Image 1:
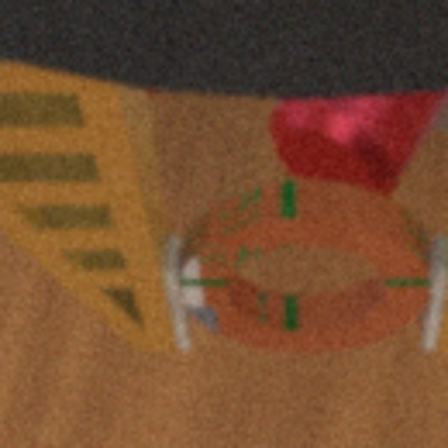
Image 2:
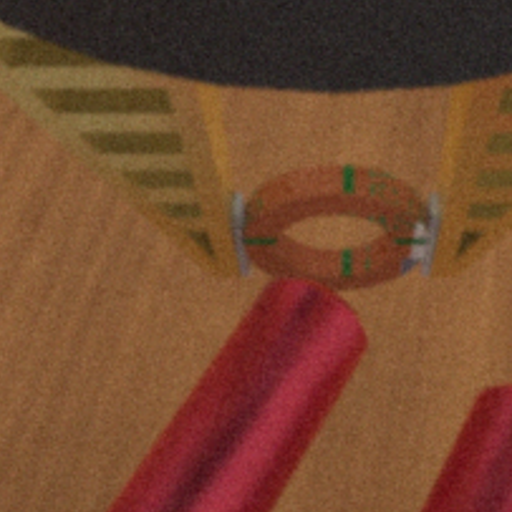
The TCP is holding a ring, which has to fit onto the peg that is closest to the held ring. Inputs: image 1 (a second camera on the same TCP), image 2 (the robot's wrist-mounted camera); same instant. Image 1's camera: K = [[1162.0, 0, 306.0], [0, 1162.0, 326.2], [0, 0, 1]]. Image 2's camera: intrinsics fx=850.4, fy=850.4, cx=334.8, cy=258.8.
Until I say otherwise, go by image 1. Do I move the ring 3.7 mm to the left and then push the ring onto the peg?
Not yet. Swing the ring's rear end 26° to the left and 13° away from the viewer, pivoting on its leading end. Then make that move, and slide it straight on.
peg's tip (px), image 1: x=323, y=166
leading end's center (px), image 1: x=306, y=253
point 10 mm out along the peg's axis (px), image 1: x=282, y=231
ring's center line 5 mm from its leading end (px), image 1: x=306, y=290
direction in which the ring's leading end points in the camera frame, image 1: [0.00, -0.86, 0.51]
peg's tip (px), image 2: x=321, y=309
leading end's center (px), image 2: x=335, y=247
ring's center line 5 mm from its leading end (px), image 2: x=335, y=220
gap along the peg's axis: 11.0 mm
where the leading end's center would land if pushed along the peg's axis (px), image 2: x=299, y=301
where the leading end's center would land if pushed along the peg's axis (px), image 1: x=350, y=182
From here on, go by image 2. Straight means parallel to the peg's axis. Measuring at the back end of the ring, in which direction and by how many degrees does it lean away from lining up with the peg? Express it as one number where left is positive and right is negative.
+28°
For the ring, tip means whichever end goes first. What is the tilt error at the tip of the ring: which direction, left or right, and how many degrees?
Right, 28°
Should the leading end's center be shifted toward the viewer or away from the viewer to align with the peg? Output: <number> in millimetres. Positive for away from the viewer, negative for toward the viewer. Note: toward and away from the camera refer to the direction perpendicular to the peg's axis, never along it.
-1.8
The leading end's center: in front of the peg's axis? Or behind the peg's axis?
behind
